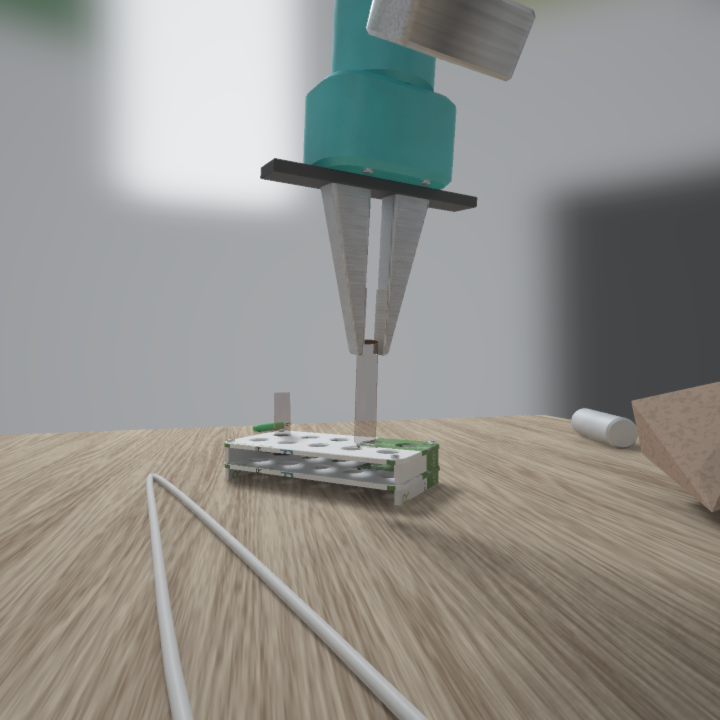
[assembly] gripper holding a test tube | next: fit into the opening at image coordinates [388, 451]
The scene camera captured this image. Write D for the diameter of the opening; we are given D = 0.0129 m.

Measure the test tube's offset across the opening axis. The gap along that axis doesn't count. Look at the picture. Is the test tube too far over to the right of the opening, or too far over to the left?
left
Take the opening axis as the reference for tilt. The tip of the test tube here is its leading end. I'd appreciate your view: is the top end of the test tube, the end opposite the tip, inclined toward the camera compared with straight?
No
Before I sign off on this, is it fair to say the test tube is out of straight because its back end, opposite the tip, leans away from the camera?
Yes
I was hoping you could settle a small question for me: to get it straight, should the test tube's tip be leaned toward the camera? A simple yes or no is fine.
No
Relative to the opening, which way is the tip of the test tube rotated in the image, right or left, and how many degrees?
Left, 2 degrees
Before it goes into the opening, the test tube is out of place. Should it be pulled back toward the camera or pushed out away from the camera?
Pushed out
